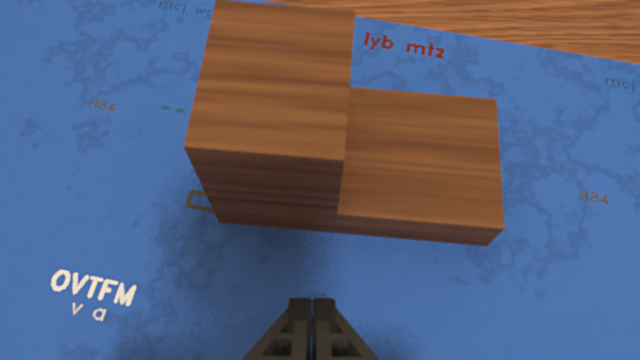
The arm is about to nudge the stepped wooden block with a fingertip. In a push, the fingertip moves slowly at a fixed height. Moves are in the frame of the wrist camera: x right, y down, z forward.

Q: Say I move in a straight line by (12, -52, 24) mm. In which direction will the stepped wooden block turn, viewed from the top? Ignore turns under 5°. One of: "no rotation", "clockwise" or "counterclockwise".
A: counterclockwise
